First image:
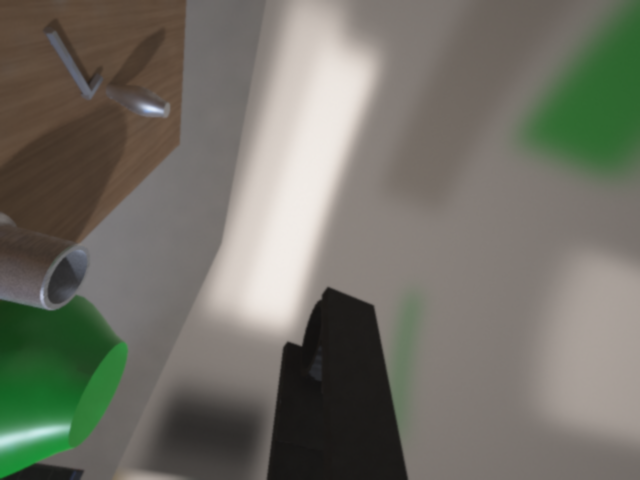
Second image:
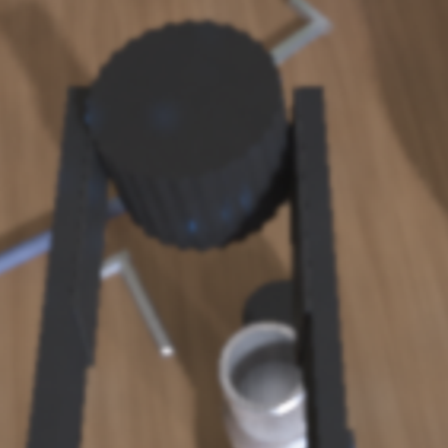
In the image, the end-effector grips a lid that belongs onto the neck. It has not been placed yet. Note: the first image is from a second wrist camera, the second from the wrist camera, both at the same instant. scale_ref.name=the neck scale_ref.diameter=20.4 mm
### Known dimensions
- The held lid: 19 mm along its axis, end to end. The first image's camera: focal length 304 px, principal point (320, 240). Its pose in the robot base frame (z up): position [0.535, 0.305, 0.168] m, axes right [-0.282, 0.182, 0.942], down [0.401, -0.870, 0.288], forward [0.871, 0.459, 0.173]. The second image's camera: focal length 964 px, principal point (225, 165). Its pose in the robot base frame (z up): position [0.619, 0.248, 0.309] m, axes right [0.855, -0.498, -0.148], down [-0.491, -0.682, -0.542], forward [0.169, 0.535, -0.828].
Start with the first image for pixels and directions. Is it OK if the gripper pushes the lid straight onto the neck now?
Yes. It's lined up and straight, so guide it straight on.
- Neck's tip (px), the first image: (68, 276)
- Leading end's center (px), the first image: (311, 336)
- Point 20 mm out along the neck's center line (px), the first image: (138, 293)
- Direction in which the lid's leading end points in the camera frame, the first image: [-0.94, -0.29, -0.17]
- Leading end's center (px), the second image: (206, 172)
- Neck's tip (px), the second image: (265, 366)
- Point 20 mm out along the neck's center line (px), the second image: (254, 328)
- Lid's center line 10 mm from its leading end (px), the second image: (194, 133)
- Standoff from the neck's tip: 77 mm
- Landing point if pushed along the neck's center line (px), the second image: (265, 366)
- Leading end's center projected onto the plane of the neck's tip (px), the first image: (68, 276)
